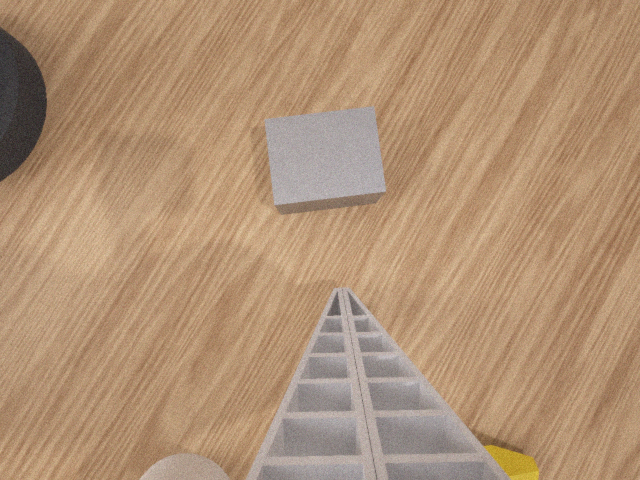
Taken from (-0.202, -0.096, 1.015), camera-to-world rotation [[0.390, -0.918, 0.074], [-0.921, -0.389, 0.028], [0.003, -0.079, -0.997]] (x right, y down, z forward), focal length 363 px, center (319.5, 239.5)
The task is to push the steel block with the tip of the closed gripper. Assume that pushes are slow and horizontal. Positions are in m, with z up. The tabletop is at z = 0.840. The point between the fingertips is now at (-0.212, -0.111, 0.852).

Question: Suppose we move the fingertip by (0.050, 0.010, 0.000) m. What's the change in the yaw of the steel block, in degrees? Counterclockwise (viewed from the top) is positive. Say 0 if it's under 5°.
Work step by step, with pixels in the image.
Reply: The push goes from (341, 301) to (363, 189).
In the image, it goes mostly up.
The center of mass is at (324, 164).
The push's line passes right of the center of mass.
Pushing up, right of the center of mass, turns it counterclockwise.
Answer: 19
